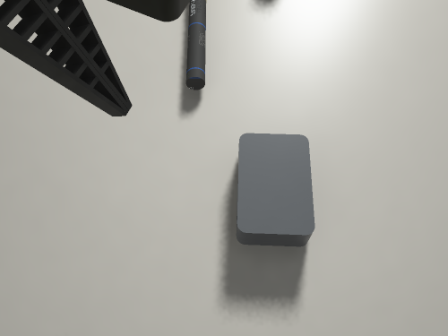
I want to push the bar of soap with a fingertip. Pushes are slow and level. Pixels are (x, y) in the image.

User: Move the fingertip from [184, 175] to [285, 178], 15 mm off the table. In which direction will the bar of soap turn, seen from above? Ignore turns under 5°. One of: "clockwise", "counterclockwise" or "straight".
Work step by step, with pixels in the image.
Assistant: In the image, it goes mostly right.
The center of mass is at [273, 188].
The push's line passes above the center of mass.
Pushing right, above the center of mass, turns it clockwise.
Answer: clockwise
